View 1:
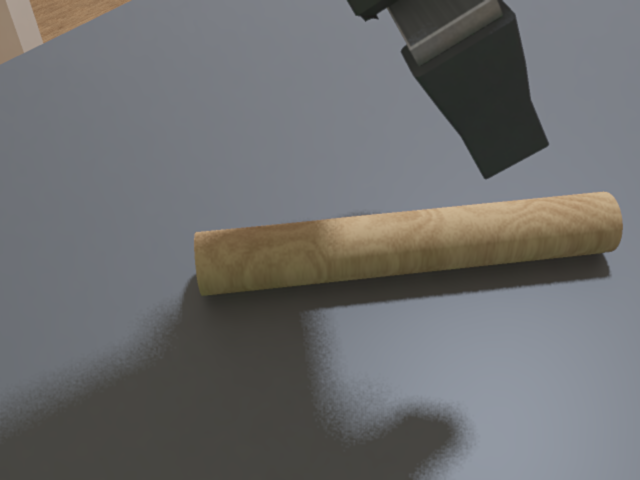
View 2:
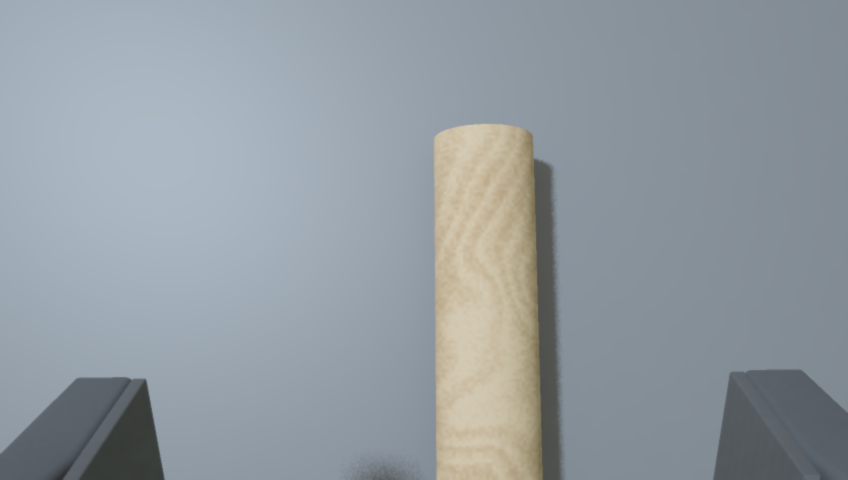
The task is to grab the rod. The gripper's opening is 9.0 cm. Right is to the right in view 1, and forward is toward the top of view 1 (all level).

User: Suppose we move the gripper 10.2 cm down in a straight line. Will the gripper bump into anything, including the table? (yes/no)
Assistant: yes
